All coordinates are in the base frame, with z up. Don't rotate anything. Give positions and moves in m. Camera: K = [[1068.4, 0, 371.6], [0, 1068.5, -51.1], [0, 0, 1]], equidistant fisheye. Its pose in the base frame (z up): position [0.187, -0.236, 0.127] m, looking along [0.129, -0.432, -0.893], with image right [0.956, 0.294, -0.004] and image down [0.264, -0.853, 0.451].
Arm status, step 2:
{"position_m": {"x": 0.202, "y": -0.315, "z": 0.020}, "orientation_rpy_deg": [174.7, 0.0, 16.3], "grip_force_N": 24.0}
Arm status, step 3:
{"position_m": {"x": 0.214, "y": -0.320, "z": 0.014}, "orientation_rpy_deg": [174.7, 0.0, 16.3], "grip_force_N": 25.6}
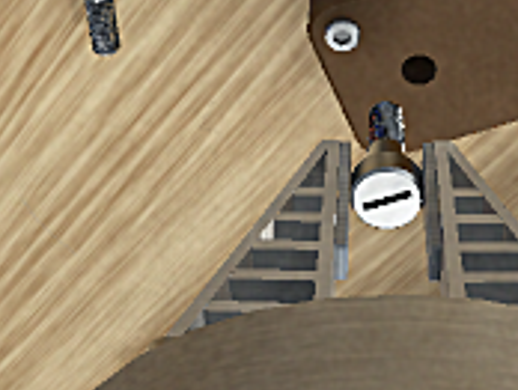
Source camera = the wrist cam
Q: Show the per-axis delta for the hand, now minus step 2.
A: {"x": 0.012, "y": -0.005, "z": -0.006}

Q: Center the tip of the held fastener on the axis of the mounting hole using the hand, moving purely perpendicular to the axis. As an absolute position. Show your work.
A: Now at {"x": 0.214, "y": -0.320, "z": 0.014}
Move by {"x": 0.005, "y": 0.002, "z": 0.000}
x: 0.214 + 0.005 = 0.219
y: -0.320 + 0.002 = -0.318
z: 0.014 + 0.000 = 0.014
Final answer: {"x": 0.219, "y": -0.318, "z": 0.014}

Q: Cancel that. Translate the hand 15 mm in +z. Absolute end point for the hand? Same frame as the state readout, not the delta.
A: {"x": 0.214, "y": -0.320, "z": 0.029}
